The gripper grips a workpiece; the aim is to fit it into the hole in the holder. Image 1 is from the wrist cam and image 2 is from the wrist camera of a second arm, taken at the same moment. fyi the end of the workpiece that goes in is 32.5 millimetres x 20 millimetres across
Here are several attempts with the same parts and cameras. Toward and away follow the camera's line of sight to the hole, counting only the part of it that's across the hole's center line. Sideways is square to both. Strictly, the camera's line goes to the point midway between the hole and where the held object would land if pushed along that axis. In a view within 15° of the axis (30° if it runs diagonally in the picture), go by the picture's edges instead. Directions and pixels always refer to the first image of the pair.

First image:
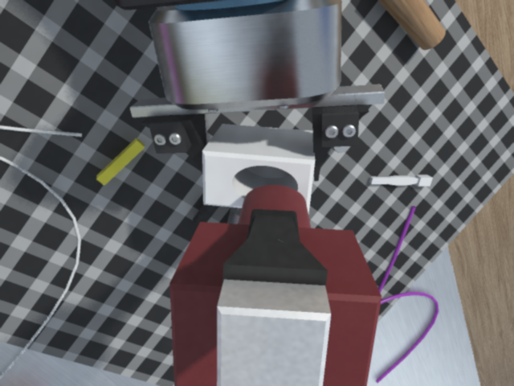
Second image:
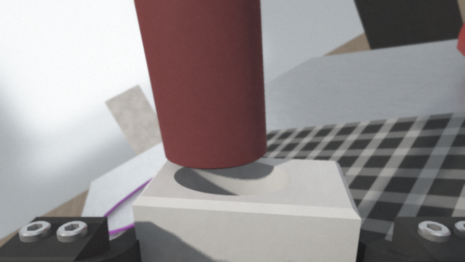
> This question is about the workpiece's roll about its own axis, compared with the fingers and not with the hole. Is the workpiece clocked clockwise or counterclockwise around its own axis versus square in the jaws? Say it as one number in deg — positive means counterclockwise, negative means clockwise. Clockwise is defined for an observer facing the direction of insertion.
0
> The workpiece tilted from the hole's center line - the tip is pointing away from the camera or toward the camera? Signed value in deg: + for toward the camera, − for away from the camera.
-7
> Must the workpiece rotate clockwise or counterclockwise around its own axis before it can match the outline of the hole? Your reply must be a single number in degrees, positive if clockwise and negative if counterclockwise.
1
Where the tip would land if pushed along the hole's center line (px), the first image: [275, 199]

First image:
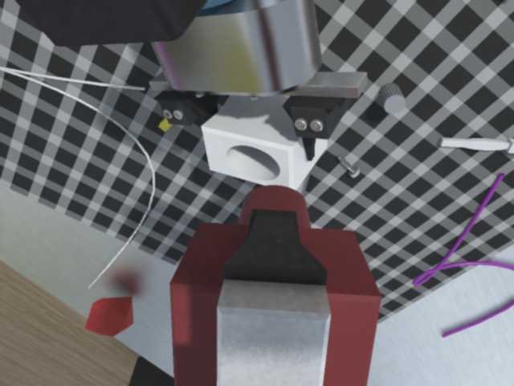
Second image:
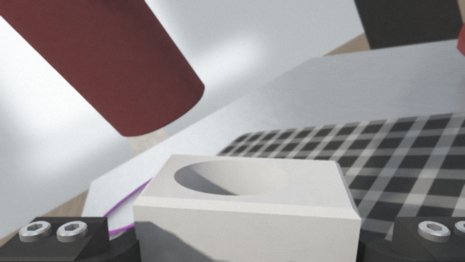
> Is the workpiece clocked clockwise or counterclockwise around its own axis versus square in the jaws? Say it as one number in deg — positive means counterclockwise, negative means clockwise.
0
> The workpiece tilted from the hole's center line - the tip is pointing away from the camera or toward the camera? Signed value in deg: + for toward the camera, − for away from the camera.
-33
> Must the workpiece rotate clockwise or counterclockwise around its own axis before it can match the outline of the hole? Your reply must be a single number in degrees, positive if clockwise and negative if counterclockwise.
0
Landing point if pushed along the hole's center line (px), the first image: [288, 183]

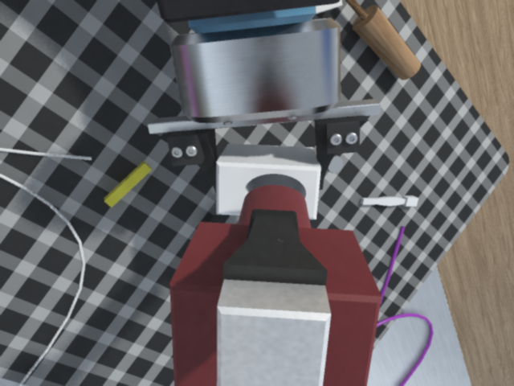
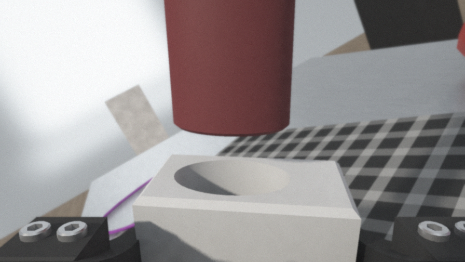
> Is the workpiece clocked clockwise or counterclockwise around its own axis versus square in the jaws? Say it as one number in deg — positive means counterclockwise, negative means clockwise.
0
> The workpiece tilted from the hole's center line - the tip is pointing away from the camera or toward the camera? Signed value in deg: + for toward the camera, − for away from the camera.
0
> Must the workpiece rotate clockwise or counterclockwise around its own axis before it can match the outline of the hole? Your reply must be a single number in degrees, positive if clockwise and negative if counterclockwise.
0
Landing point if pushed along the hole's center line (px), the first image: [275, 192]
